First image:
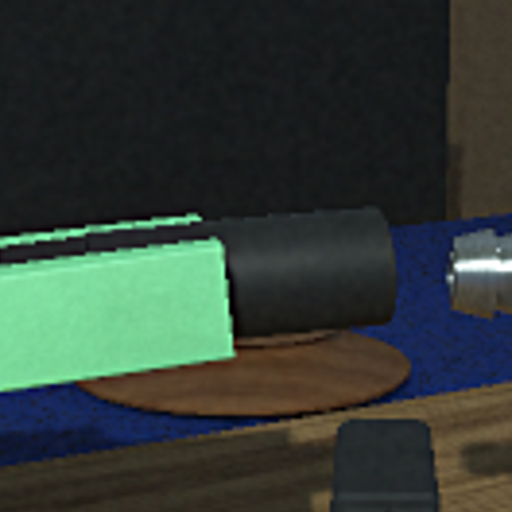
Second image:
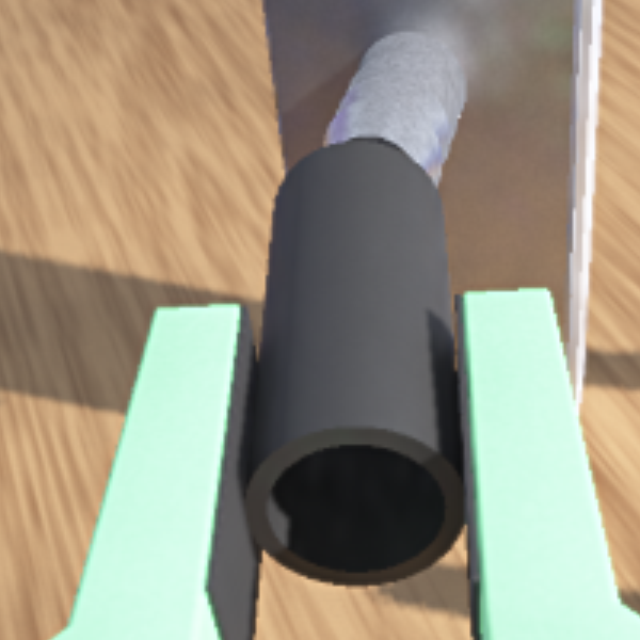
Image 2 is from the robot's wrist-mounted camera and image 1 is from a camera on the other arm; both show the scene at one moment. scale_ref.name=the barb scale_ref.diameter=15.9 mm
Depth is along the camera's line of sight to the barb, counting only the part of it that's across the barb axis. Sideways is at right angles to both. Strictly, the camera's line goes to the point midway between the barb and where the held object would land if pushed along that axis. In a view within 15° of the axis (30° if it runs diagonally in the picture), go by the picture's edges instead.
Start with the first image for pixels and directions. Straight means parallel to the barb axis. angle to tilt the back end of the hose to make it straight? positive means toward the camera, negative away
-10°
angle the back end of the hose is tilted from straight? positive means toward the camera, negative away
+10°
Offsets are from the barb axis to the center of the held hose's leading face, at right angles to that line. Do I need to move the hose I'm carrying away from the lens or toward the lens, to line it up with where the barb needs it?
I need to move it away from the lens.
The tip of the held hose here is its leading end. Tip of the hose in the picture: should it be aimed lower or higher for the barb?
lower
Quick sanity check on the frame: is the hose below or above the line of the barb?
Above
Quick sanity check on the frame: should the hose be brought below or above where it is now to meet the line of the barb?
Below
